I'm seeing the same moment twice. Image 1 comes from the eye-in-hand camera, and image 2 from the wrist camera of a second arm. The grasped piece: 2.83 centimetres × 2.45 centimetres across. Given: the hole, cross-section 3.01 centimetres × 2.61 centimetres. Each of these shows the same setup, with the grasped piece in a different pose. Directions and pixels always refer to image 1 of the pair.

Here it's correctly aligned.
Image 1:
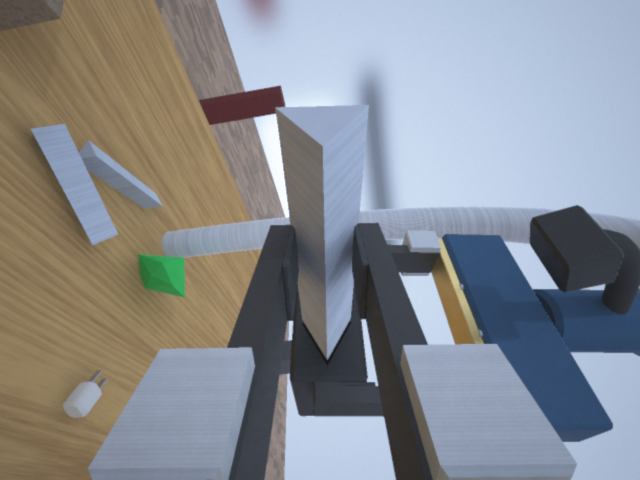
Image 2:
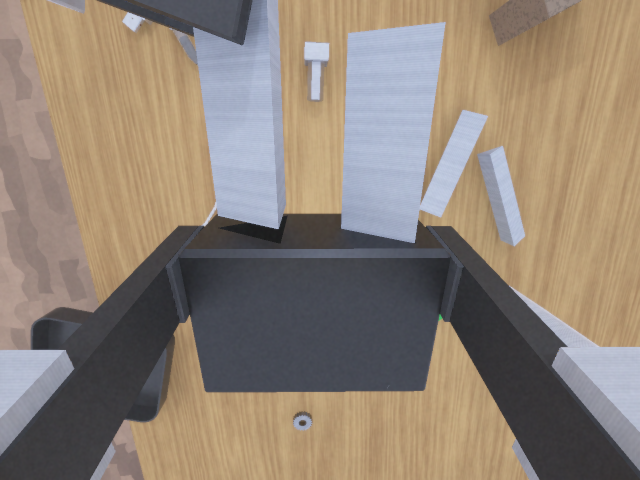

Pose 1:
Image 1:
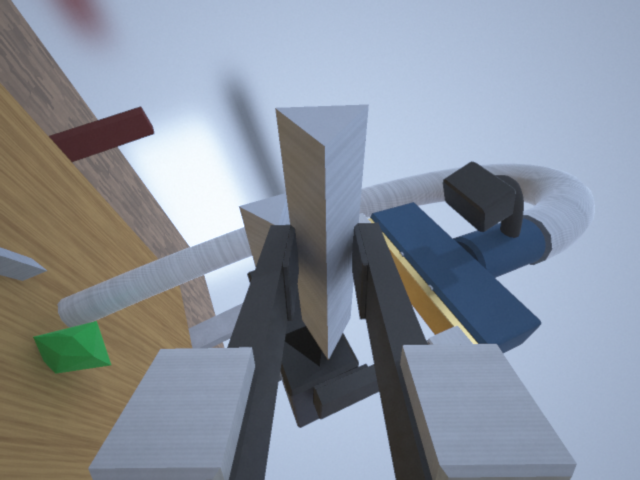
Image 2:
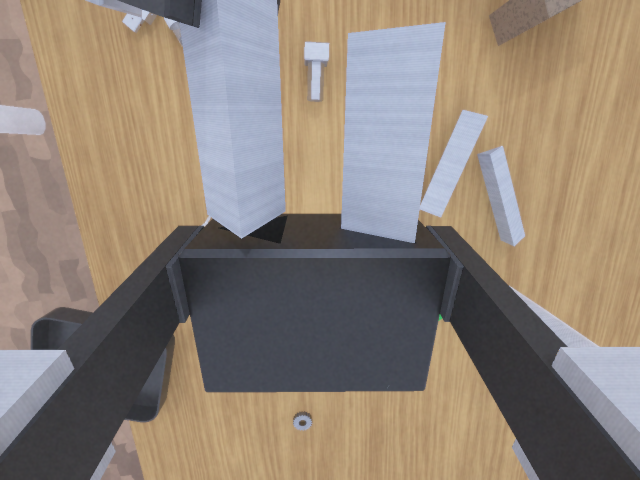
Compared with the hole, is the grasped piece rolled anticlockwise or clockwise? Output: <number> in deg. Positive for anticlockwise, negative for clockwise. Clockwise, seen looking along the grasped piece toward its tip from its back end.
-22
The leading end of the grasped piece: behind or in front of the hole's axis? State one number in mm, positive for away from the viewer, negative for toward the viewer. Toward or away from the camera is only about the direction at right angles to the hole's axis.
0
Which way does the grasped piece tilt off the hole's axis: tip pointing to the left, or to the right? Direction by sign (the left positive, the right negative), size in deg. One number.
0
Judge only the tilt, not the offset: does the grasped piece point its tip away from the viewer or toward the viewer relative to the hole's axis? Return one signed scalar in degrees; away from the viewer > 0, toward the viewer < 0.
0

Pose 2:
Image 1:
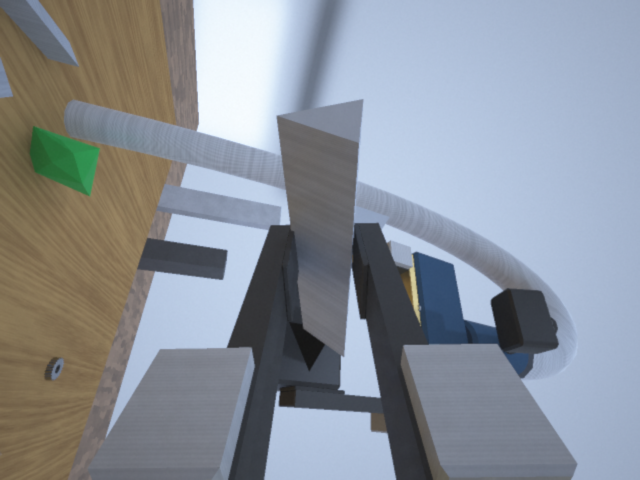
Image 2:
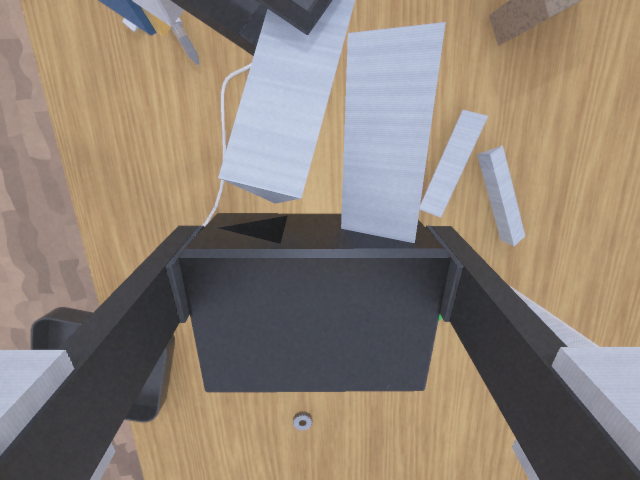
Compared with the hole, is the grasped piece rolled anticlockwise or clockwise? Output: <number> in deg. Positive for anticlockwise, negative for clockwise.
+22
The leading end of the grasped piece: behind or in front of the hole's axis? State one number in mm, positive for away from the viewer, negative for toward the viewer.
+7
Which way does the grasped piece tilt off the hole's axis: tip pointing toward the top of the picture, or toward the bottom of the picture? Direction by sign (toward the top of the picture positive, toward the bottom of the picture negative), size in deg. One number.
-26
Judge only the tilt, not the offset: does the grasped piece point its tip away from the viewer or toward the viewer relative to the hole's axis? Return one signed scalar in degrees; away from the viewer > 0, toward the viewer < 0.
+17

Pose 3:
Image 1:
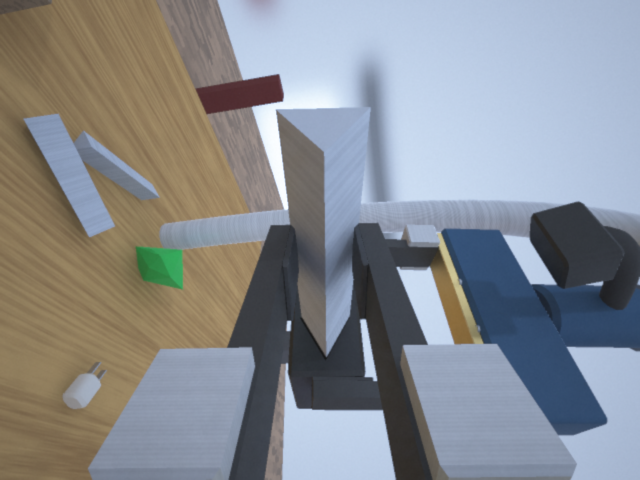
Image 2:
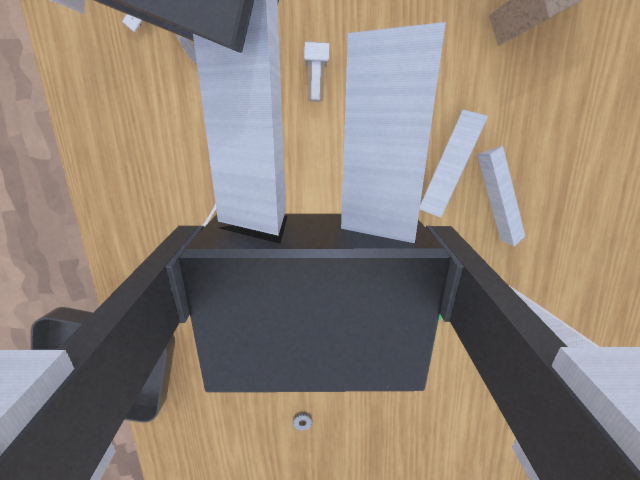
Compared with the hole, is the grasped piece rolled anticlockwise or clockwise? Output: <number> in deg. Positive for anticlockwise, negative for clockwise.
0
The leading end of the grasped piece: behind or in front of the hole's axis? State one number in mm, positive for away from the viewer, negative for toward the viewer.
0
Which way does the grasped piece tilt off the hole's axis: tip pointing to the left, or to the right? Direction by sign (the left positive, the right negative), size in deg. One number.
0
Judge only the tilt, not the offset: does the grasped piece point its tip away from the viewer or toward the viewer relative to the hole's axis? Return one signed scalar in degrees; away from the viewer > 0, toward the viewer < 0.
0
